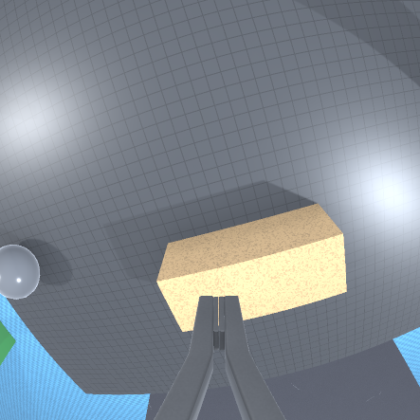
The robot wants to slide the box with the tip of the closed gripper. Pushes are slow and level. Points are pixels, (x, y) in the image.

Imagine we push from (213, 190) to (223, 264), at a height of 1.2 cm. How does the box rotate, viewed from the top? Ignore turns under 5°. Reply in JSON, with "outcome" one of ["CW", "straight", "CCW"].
{"outcome": "CCW"}
